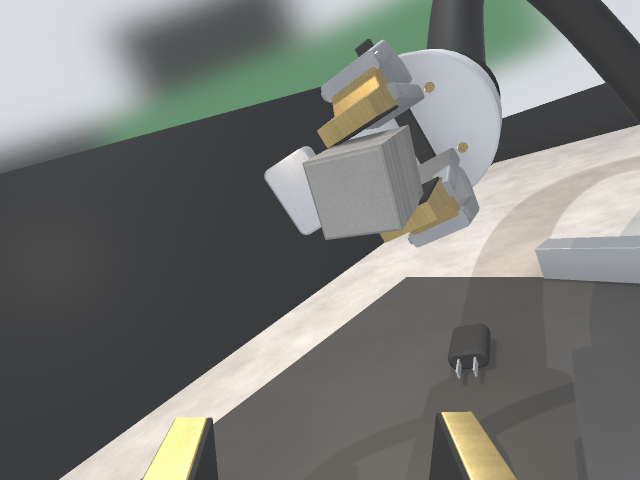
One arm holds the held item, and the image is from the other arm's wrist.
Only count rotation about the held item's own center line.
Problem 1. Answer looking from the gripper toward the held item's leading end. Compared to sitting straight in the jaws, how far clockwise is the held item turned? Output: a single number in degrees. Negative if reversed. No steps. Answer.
-17
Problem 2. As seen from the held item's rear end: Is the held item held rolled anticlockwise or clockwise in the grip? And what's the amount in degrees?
Anticlockwise, 17 degrees
